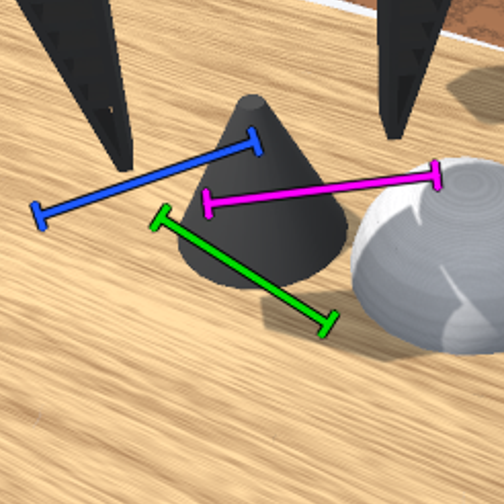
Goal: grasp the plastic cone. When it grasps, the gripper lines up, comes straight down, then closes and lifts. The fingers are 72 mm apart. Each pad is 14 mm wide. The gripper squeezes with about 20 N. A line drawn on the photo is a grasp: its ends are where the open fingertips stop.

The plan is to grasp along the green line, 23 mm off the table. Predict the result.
The fingers miss it, and close on air.
